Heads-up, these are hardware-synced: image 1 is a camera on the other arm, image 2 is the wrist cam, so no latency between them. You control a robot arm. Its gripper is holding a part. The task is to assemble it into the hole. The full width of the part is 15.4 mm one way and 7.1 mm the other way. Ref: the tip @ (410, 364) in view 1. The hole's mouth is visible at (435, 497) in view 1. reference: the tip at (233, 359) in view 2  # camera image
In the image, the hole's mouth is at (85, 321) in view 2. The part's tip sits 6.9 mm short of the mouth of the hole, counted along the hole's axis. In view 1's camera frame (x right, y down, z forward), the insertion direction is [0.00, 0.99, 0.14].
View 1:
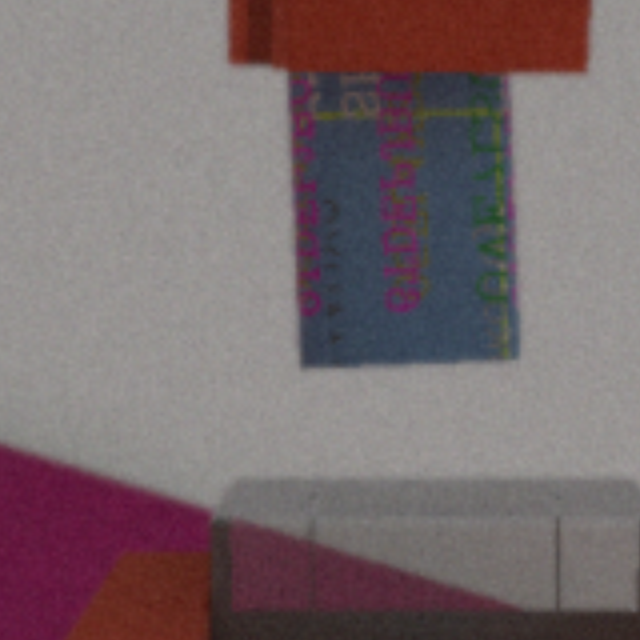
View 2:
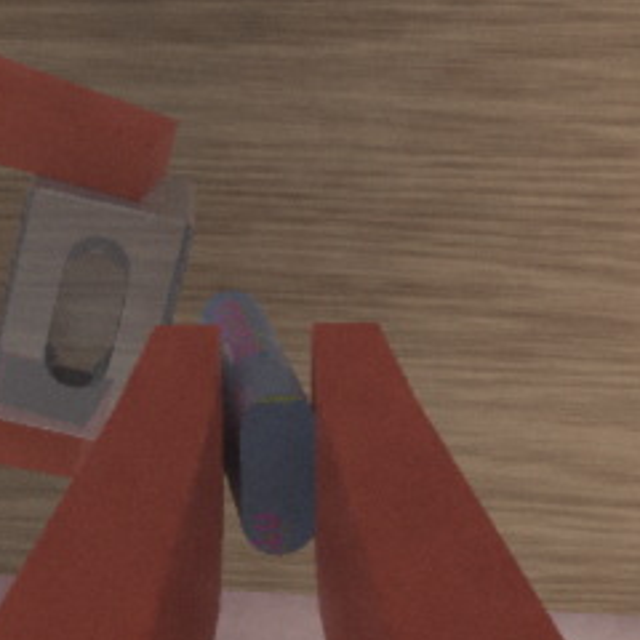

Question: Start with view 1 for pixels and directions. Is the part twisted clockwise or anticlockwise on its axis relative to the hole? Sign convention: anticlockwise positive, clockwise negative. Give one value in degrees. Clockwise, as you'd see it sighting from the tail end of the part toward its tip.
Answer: 15
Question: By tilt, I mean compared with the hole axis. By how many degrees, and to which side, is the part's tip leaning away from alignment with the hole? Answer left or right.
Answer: 2 degrees, right
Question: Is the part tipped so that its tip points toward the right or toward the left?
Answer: Its tip points toward the right.
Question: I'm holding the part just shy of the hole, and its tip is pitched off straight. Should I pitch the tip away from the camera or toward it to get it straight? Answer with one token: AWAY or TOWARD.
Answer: AWAY
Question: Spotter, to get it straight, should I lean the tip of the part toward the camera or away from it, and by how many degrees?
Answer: Away from the camera, 5°
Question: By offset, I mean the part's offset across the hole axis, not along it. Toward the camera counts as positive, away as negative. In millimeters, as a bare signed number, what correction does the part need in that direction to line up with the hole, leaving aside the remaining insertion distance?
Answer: 16.5
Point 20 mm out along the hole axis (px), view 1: (435, 179)
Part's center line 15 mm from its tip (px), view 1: (402, 145)
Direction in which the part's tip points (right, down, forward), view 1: [0.04, 1.00, 0.05]
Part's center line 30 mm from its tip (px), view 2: (270, 451)
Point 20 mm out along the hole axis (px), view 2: (74, 377)
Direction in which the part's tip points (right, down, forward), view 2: [-0.12, -0.24, 0.96]
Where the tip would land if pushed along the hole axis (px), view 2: (232, 340)
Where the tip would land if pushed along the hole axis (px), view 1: (410, 463)
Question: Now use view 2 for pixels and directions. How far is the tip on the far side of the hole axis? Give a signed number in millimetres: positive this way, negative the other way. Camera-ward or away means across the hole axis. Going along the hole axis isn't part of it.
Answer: 1.1
